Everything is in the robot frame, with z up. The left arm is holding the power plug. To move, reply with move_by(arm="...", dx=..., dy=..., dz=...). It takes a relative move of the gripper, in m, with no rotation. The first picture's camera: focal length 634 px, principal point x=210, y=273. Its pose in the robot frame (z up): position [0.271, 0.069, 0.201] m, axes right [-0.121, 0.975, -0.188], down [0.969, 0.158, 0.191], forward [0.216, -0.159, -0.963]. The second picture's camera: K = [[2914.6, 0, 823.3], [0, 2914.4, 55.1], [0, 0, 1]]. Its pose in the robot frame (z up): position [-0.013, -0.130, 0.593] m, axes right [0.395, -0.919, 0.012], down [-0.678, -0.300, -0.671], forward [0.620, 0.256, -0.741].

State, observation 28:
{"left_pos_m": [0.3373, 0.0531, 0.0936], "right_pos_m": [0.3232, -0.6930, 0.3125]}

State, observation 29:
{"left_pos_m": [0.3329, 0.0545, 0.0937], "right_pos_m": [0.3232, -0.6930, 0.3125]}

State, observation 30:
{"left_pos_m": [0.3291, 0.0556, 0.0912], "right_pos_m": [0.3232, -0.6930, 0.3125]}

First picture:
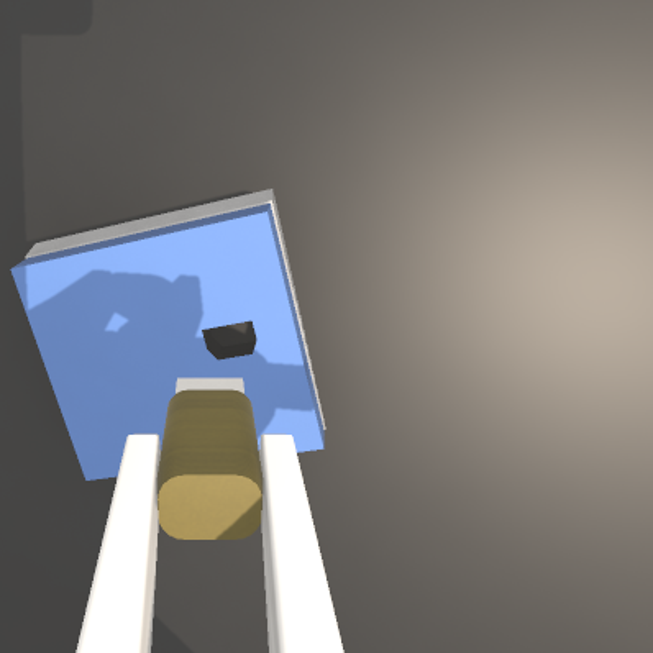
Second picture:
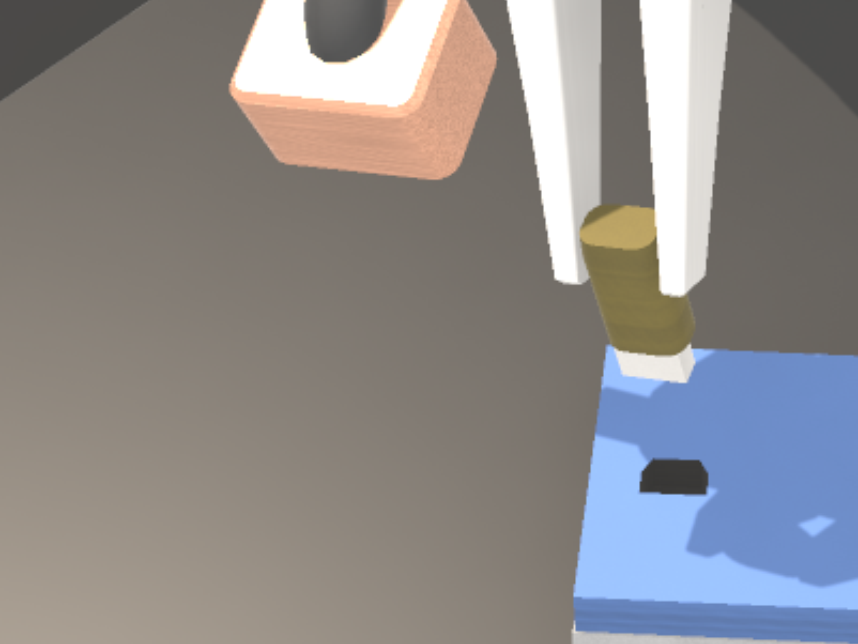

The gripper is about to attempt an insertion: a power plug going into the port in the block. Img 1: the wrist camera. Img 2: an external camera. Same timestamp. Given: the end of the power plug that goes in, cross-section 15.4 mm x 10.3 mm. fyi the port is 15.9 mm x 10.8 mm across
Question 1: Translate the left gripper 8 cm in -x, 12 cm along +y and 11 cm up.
move_by(arm="left", dx=-0.0800, dy=0.1200, dz=0.1100)
